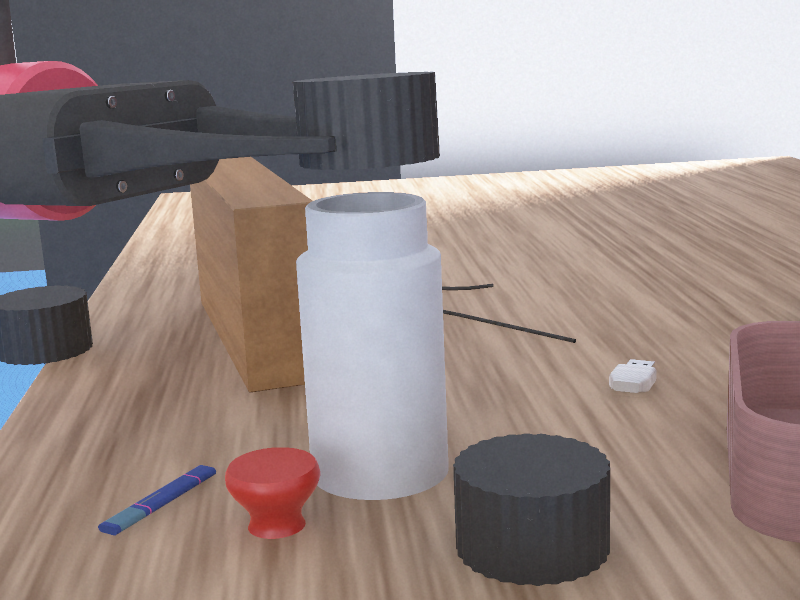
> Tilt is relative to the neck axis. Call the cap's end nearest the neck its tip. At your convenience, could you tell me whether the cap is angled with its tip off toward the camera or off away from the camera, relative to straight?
Toward
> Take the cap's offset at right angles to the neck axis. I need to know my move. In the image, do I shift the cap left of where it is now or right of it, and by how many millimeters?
Left of it, 2.3 mm
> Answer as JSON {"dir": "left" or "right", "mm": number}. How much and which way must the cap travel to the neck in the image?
{"dir": "left", "mm": 2.3}
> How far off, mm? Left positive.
-2.3 mm
